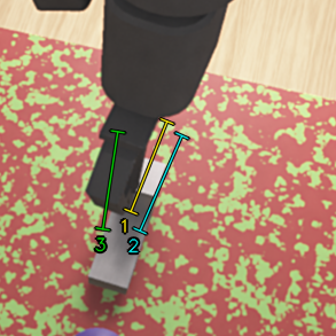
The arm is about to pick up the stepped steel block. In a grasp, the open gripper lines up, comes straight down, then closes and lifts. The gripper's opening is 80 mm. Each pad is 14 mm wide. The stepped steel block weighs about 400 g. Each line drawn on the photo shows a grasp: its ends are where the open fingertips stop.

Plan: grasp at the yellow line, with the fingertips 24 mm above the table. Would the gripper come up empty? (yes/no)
no
